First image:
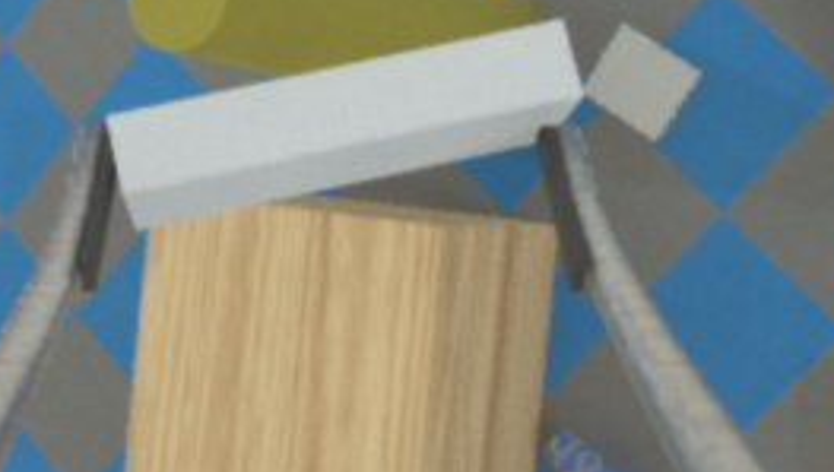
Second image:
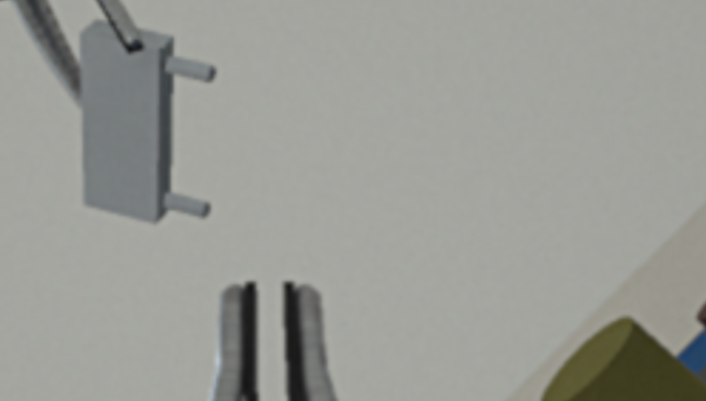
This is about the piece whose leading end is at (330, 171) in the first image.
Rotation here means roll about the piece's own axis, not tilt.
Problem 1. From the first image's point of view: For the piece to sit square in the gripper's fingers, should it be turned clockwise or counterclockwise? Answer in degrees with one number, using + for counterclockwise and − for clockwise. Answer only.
-13.0
